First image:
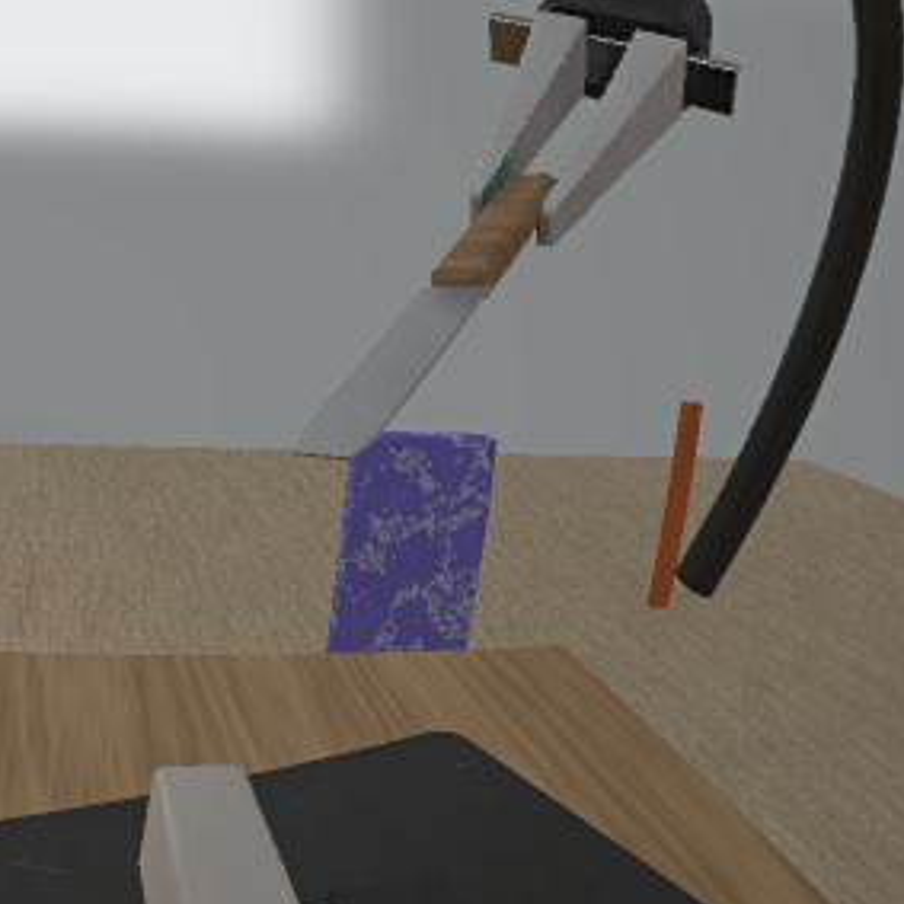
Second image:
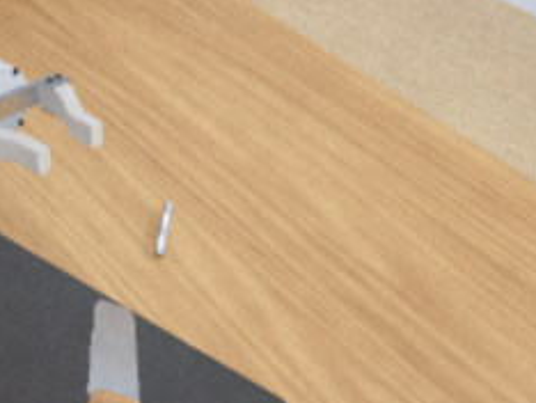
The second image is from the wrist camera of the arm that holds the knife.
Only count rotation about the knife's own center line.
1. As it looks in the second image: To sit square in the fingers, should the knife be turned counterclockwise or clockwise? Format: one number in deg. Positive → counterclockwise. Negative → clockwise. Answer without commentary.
20
